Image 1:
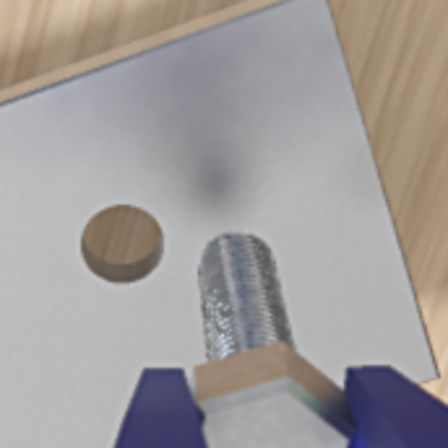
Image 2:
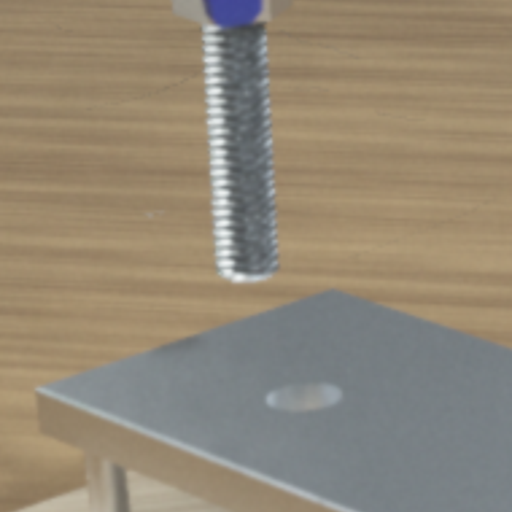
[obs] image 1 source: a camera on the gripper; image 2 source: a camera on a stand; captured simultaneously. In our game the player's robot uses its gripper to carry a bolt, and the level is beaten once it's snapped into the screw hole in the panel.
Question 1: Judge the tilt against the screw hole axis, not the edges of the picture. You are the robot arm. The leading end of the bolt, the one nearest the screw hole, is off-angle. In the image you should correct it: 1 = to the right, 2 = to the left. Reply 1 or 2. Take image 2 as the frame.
1
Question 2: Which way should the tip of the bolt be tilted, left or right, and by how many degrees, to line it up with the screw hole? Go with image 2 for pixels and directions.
Right, 2 degrees
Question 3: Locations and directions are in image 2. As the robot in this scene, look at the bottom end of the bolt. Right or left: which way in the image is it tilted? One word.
left
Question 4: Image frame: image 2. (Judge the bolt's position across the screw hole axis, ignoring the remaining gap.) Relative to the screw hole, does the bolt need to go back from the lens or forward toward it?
Forward toward the lens, 10.1 mm.
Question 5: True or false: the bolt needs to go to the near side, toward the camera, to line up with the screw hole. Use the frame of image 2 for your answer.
True
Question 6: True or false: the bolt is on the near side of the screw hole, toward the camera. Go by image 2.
False
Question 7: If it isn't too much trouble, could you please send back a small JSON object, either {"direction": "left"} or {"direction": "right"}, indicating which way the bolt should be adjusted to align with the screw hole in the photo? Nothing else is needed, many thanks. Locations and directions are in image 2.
{"direction": "right"}
